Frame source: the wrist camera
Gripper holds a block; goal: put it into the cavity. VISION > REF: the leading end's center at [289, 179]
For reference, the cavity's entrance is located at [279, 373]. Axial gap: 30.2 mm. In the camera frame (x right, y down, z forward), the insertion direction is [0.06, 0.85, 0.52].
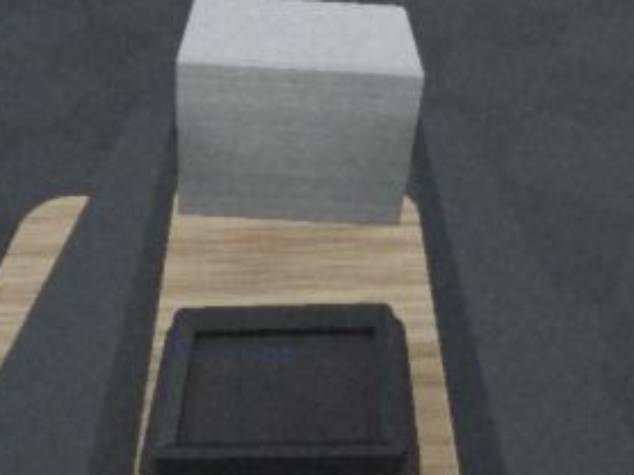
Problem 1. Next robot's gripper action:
Swing the block's upper end 8° left and 2° toward the camera, pivoting on its leading end. Shift the block 4 mm left and 9 mm toward the camera. Then push it straight in.
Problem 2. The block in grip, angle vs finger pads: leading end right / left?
Left
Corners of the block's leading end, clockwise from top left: [198, 139], [381, 149], [393, 226], [183, 215]
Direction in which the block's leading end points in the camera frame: [-0.06, 0.88, 0.48]
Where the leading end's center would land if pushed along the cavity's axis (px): [302, 322]
